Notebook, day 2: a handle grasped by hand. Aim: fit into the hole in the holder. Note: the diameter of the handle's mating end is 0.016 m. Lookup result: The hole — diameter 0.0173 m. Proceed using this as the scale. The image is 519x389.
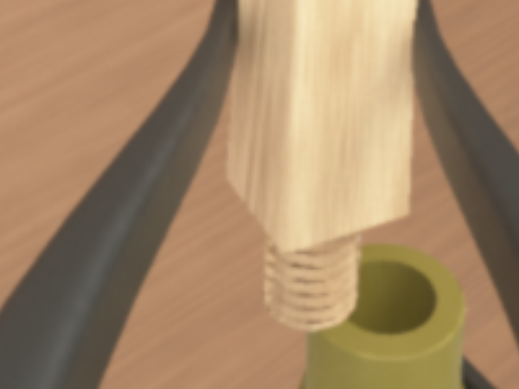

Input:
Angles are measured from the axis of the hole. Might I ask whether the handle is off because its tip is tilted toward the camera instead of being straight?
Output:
Yes
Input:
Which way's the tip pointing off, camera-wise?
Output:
Toward the camera.
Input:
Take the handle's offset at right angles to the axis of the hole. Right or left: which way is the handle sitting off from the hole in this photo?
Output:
left
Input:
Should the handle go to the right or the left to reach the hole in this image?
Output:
The right
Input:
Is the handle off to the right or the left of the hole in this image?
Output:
The left
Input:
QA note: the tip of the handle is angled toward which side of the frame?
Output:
Left
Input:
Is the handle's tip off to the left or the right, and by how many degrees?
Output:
The left, 2°
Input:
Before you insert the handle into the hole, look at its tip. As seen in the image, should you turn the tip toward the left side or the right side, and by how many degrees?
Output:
The right side, 2 degrees
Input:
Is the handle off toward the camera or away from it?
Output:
toward
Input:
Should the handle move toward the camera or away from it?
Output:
away
